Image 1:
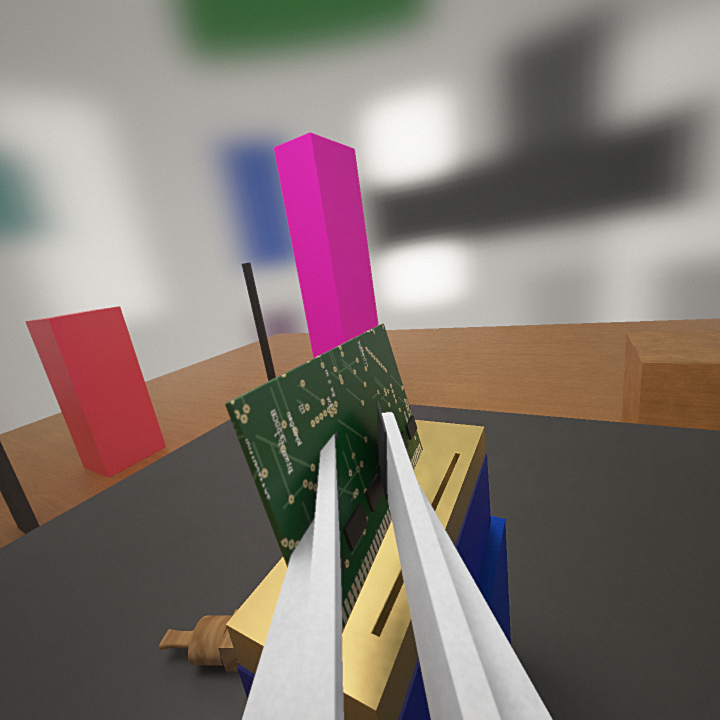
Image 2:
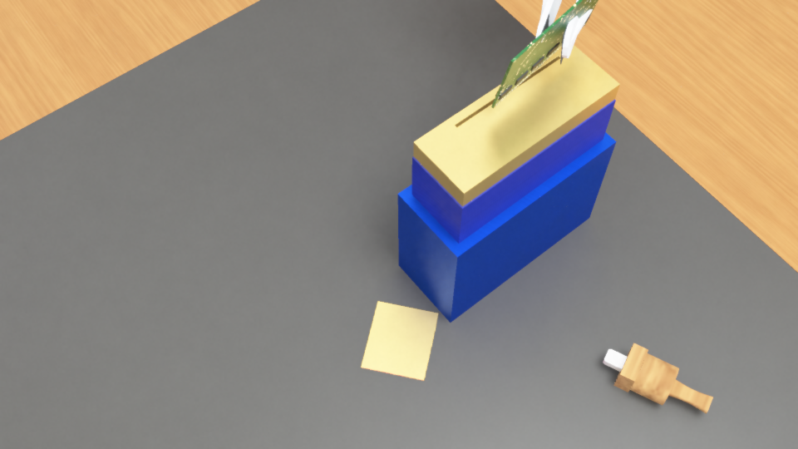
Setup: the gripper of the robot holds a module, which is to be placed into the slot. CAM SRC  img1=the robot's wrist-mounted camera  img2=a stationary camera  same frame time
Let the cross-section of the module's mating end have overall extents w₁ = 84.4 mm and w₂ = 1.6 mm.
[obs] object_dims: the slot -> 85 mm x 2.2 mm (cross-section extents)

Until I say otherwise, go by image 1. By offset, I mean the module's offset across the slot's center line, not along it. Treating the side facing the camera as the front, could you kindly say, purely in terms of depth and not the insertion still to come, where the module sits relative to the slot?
In front of it
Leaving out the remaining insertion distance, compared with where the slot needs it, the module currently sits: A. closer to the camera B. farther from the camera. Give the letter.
A
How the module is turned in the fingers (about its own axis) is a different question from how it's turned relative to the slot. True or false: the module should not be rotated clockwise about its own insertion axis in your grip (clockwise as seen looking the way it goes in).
True
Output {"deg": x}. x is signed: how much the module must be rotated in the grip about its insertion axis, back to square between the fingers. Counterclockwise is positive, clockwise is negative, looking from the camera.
{"deg": 26}
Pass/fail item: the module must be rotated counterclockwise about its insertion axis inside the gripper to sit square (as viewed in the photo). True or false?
True
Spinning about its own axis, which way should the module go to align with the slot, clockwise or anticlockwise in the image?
It should go clockwise.
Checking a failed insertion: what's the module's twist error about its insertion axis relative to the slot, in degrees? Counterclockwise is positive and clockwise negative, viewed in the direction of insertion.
7°
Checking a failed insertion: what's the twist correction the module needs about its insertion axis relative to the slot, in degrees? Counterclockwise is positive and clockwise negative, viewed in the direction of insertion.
-7°
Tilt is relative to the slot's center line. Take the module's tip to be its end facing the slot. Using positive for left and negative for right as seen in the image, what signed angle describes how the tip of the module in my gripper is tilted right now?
-10°
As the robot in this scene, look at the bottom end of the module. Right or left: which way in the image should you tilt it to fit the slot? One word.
left
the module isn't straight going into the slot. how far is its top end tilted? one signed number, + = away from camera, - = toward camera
+7°
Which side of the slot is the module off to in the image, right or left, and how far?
Left, 11.9 mm
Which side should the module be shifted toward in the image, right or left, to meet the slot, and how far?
Right, 11.9 mm
